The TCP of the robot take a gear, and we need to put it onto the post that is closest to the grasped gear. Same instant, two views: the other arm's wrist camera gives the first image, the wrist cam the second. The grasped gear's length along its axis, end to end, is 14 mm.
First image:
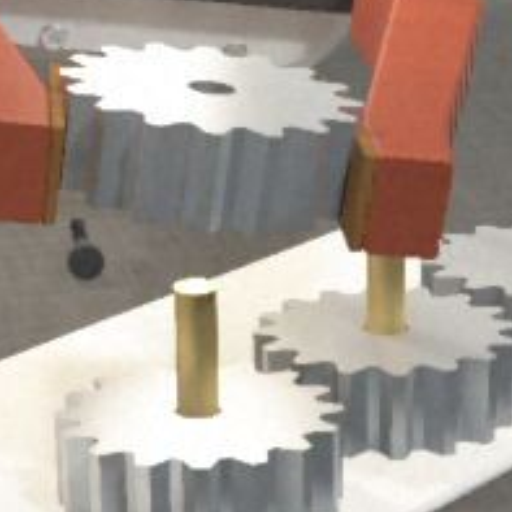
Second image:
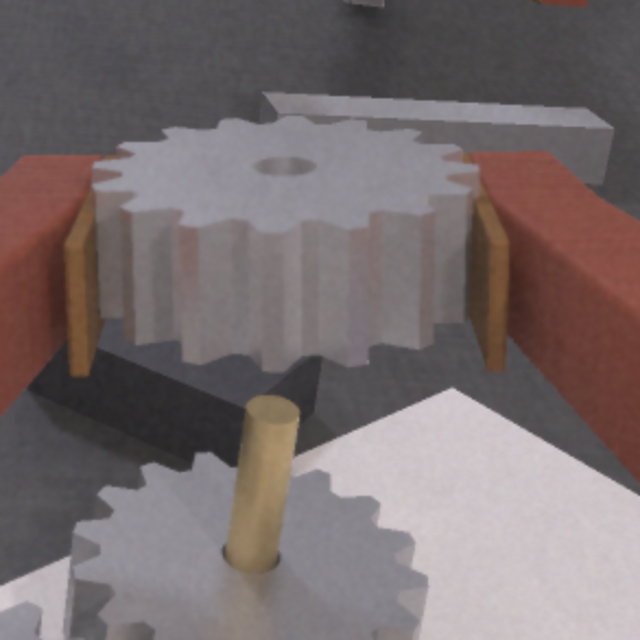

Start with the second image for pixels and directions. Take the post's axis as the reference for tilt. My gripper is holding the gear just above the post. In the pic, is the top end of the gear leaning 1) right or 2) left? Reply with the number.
2

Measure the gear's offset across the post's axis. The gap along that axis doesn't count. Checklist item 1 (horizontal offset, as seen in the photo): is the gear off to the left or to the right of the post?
Left

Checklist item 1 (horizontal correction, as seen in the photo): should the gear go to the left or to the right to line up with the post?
Right

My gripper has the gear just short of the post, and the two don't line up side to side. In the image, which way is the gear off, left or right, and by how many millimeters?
Left, 0.6 mm

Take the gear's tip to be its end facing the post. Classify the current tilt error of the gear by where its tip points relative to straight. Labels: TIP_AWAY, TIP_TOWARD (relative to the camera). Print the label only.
TIP_TOWARD
